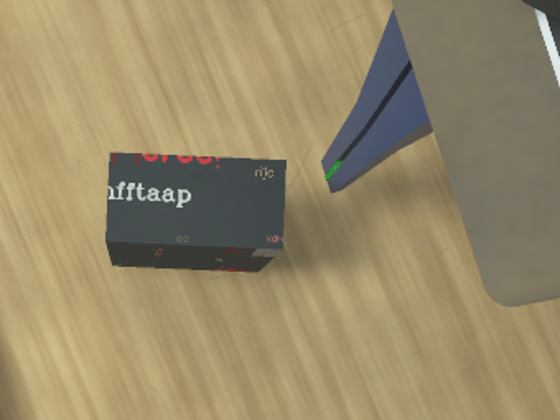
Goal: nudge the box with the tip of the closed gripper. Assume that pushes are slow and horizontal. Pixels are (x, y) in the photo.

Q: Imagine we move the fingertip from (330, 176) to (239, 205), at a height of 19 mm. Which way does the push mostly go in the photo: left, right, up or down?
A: left

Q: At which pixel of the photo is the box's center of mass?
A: (190, 218)

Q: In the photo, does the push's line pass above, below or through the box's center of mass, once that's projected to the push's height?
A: Through it

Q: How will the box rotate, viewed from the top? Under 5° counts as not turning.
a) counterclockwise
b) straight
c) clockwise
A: b
